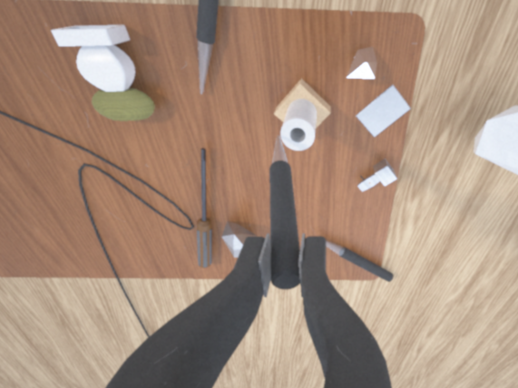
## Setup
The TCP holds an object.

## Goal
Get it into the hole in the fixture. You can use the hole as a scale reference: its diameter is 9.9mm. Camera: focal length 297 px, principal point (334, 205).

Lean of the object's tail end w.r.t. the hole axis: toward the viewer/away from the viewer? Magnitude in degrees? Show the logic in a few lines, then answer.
Tip at (278, 136)
50 mm back along its center line: (281, 185)
If it were straight, that would be at (264, 179)
The difference has a component of 1.6 px away from the viewer
At about 1.71 px/mm, that's 1.6 / 1.71 = 0.9 mm
Its tail end leans asin(0.9 / 50) = 1° that way, so its tip points toward the viewer
=> Away, 1°
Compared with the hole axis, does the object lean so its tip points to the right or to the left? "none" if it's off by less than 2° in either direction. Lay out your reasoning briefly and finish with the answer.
Tip at (278, 136)
50 mm back along its center line: (281, 185)
If it were straight, that would be at (264, 179)
The difference has a component of 18.1 px to the right
At about 2.11 px/mm, that's 18.1 / 2.11 = 8.6 mm
Its tail end leans asin(8.6 / 50) = 10° that way, so its tip points to the left
=> Left
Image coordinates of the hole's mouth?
(297, 135)
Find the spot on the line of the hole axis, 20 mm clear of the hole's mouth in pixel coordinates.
(294, 149)
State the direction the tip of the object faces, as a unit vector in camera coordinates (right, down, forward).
[-0.17, -0.65, 0.74]
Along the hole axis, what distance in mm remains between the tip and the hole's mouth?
2.2 mm
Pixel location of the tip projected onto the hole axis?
(297, 136)
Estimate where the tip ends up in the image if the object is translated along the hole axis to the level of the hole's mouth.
(278, 135)
